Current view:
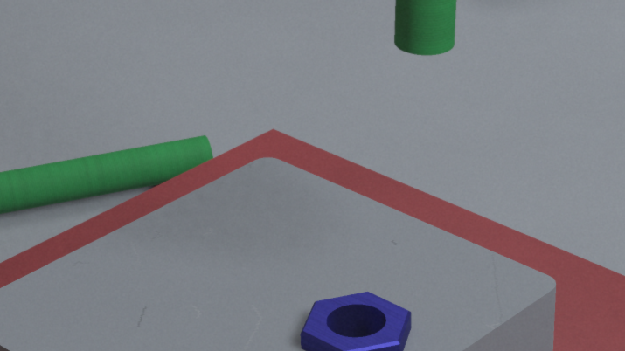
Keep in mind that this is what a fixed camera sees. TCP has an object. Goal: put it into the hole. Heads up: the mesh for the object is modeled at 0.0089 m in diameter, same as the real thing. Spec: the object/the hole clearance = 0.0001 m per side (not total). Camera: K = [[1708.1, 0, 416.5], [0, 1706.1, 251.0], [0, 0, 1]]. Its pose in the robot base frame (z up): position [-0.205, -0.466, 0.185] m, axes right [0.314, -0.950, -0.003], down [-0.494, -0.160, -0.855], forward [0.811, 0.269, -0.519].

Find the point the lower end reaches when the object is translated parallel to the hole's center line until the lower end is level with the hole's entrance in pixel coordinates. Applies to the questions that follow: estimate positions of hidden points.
(424, 265)

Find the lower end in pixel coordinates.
(424, 42)

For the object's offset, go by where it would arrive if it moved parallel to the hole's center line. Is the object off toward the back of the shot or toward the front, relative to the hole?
Toward the back

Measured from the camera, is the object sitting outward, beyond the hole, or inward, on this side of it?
Outward

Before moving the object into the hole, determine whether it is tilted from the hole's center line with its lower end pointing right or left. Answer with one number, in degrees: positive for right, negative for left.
-2

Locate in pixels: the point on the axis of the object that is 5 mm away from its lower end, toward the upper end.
(425, 11)

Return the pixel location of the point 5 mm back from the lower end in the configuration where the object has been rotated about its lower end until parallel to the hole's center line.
(424, 11)

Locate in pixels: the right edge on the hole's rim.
(386, 320)

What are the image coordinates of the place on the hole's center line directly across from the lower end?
(350, 90)

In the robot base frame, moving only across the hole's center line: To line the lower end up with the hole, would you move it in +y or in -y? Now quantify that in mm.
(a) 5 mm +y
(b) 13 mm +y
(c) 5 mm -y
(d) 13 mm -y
a

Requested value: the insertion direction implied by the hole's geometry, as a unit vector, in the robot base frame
[0.00, 0.00, -1.00]

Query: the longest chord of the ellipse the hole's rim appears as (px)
60 px

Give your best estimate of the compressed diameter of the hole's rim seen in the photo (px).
33 px

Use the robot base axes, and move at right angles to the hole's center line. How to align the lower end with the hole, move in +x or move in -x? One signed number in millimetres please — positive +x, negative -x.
-18

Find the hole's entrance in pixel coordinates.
(356, 320)
